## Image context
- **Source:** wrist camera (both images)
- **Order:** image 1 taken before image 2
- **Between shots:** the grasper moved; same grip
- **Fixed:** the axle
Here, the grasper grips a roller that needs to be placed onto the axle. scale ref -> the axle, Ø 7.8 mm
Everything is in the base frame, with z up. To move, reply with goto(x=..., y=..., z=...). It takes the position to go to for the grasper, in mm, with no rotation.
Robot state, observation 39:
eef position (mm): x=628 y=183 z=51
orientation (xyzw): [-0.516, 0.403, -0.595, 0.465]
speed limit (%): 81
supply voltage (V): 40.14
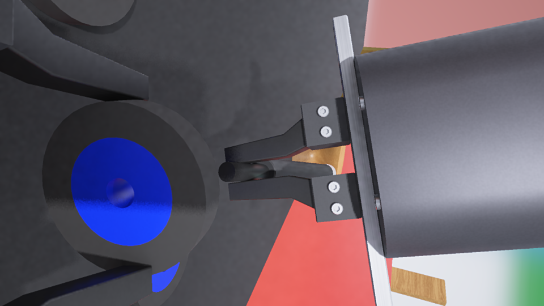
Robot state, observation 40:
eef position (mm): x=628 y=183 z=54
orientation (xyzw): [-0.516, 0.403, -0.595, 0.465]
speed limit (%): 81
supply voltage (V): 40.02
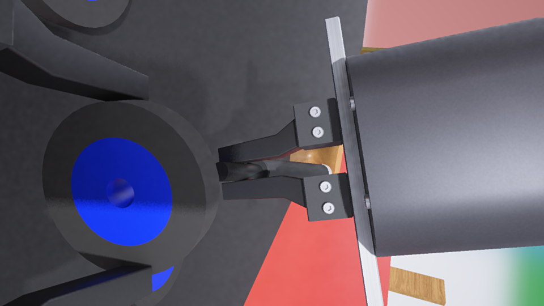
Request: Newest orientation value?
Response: [-0.516, 0.403, -0.595, 0.465]

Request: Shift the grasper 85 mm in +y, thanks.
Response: goto(x=628, y=268, z=54)

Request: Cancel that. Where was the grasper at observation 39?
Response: x=628 y=183 z=51
